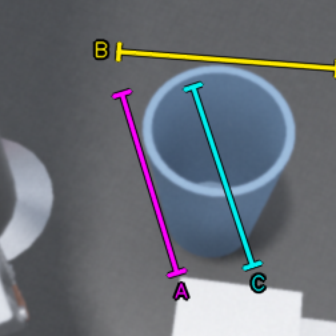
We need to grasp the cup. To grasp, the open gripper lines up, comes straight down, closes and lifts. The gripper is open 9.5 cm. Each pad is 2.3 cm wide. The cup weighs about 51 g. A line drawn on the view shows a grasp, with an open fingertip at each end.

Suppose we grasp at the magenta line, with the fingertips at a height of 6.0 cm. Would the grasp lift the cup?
No.
